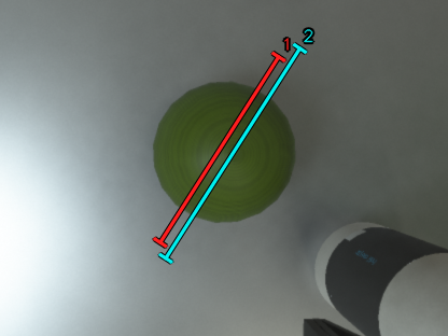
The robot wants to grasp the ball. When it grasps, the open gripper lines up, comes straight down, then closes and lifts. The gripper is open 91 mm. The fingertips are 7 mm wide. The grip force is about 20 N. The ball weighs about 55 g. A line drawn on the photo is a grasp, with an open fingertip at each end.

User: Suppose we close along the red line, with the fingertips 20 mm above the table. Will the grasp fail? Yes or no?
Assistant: No
